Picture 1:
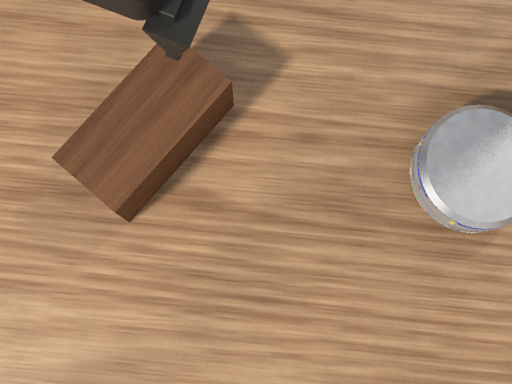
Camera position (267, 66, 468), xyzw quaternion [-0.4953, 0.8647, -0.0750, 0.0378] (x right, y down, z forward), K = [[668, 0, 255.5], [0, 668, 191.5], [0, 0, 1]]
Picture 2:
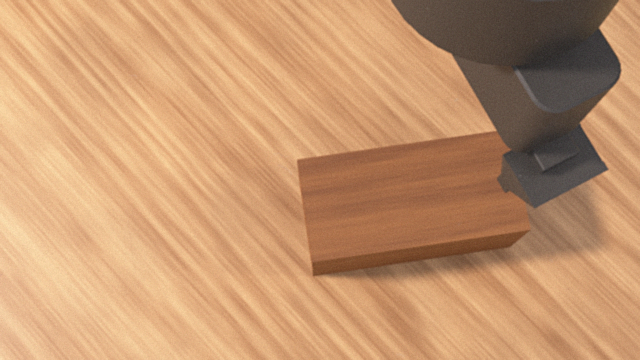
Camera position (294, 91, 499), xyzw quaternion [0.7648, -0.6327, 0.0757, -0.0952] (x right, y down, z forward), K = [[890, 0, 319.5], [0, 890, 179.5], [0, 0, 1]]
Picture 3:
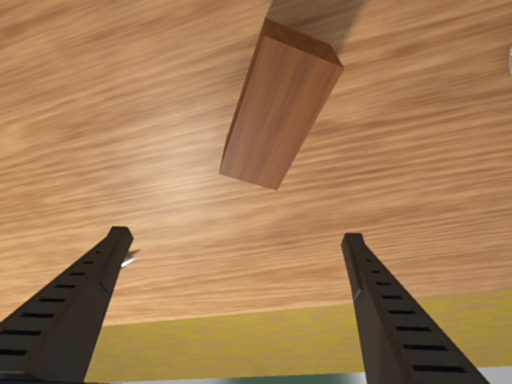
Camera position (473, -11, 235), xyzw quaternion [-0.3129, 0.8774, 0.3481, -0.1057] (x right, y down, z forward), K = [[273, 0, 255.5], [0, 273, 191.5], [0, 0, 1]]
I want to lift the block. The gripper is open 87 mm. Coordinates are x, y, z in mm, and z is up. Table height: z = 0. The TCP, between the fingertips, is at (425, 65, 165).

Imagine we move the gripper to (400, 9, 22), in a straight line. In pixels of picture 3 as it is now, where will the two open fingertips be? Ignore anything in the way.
(267, 54) and (388, 56)

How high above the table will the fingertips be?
22 mm

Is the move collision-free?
No
